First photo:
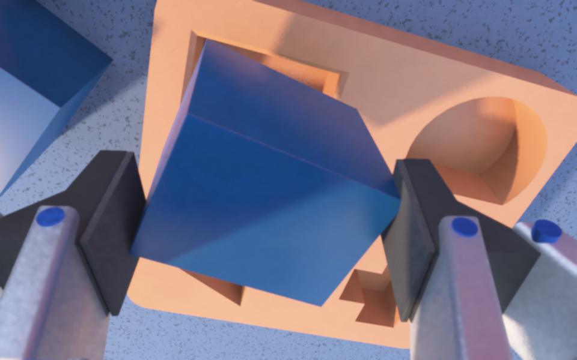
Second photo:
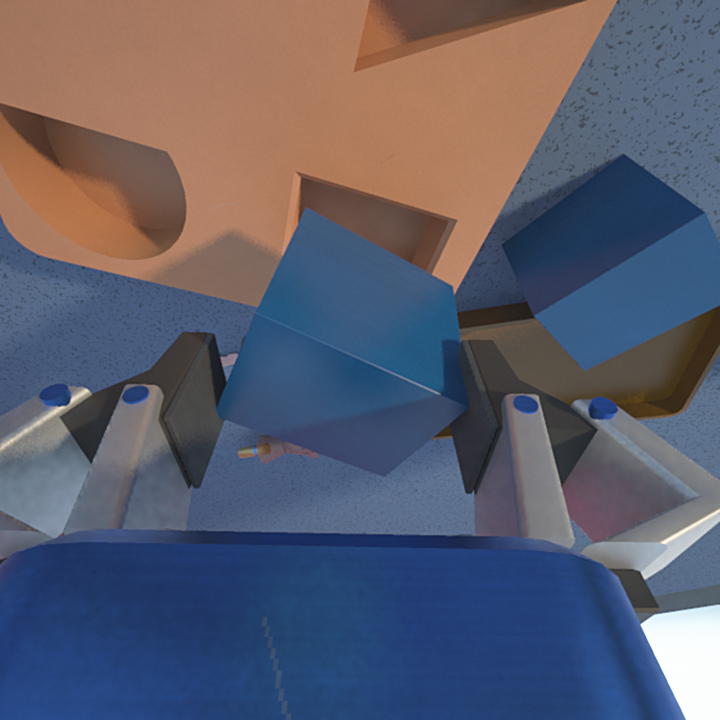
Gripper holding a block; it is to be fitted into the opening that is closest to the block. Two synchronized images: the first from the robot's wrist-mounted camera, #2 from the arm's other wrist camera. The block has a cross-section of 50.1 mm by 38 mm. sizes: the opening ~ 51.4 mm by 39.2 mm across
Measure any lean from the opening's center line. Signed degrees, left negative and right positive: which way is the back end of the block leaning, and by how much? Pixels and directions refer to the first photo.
+4°

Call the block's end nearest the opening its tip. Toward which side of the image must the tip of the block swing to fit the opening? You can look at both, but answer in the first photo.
Right

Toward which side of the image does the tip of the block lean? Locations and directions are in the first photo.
Left

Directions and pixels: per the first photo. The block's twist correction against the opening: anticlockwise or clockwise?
The twist correction is anticlockwise.

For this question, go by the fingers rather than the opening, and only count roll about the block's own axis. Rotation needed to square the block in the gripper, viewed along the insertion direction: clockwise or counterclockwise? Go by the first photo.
Counterclockwise

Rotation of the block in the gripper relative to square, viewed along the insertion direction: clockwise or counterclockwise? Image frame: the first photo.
Clockwise

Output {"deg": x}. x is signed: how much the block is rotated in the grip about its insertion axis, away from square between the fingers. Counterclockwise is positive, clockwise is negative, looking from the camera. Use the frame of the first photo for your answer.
{"deg": -26}

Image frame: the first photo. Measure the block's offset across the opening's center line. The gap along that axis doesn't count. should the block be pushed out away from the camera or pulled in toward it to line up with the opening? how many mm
pushed out away from the camera, 2.9 mm

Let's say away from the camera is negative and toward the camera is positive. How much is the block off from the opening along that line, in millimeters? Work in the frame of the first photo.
+2.9 mm

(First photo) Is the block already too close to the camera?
Yes

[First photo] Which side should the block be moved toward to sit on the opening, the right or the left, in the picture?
left
